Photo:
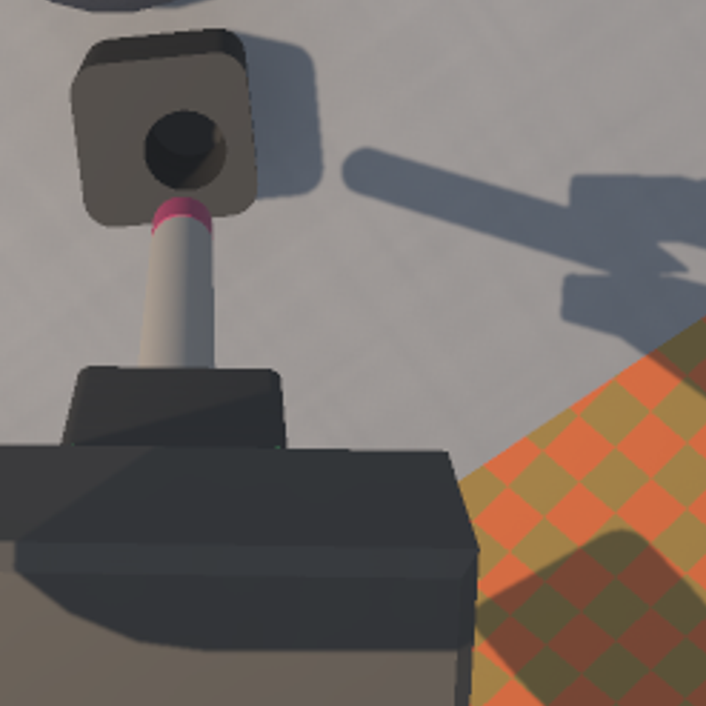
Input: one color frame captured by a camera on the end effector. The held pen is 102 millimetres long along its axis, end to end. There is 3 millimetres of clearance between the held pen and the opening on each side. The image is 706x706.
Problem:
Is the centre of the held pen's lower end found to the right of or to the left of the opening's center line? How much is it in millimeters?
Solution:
right, 1 mm
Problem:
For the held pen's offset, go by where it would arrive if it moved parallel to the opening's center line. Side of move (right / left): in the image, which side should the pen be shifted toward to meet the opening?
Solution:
Left
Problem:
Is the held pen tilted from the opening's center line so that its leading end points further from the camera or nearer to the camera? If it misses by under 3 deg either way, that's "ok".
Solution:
ok
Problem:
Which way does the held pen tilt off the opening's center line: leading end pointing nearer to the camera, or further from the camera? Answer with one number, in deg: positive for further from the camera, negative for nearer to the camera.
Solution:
-2
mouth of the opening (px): (185, 150)
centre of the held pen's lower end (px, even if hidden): (182, 222)
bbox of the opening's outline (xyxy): [143, 110, 226, 190]
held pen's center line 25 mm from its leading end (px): (180, 282)
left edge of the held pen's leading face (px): (159, 220)
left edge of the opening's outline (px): (144, 146)
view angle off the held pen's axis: 20 deg
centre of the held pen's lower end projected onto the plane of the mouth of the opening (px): (189, 160)
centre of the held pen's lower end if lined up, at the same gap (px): (178, 212)
